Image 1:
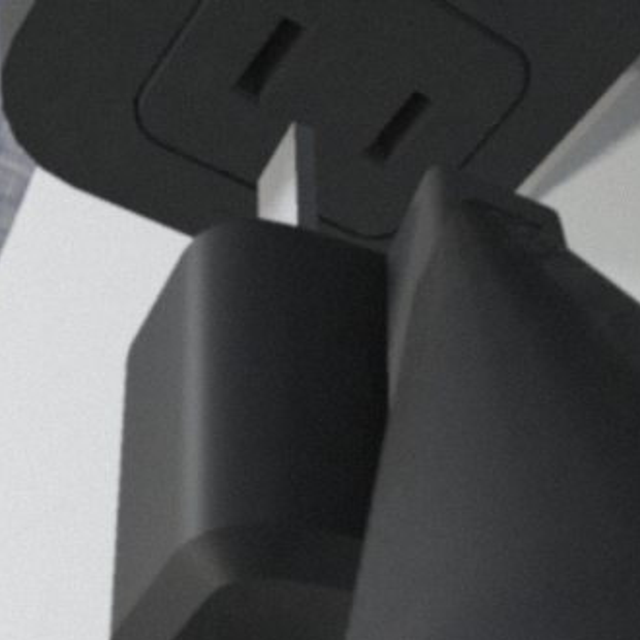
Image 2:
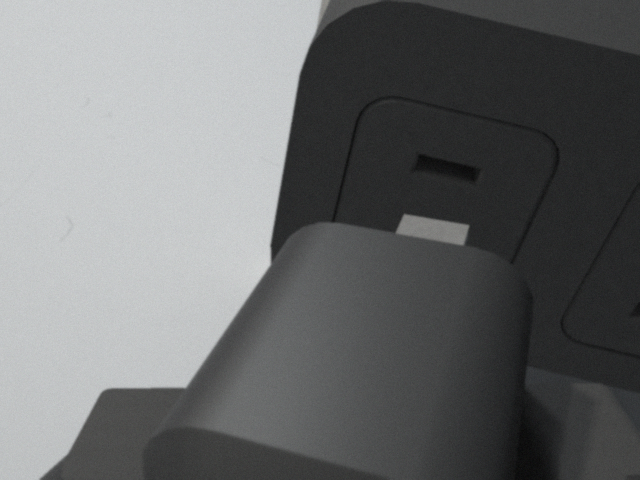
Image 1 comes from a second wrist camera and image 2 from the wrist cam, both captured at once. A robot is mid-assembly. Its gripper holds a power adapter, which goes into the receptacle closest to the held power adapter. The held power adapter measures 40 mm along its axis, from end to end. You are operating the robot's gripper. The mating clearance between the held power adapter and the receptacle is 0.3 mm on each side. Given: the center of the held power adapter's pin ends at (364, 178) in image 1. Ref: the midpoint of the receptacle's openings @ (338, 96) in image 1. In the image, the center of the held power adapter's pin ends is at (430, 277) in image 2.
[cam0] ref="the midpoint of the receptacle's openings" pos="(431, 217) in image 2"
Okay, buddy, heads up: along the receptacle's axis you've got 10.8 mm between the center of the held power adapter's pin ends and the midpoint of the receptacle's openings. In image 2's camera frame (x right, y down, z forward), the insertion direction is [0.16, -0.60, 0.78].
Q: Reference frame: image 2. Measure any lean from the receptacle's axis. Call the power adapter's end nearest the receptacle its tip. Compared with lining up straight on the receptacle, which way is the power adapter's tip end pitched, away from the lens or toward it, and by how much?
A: Away from the lens, 5°
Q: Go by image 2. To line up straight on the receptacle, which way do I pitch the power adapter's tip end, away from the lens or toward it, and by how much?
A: Toward the lens, 5°
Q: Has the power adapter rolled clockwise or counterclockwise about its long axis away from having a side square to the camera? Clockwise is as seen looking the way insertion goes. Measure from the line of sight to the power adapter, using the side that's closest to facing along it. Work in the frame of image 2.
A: counterclockwise
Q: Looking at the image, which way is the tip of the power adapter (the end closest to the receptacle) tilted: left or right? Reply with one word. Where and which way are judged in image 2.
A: right
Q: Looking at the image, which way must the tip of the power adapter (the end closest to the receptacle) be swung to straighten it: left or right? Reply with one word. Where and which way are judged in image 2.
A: left
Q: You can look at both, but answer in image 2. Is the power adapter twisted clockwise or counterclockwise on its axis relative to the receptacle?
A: counterclockwise
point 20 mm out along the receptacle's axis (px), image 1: (389, 264)
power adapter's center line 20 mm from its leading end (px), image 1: (379, 397)
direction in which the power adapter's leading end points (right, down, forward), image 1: [-0.08, -0.83, 0.55]
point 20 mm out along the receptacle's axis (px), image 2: (424, 342)
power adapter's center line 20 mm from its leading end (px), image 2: (382, 417)
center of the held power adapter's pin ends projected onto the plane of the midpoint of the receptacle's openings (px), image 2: (433, 216)
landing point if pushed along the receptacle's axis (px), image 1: (338, 93)
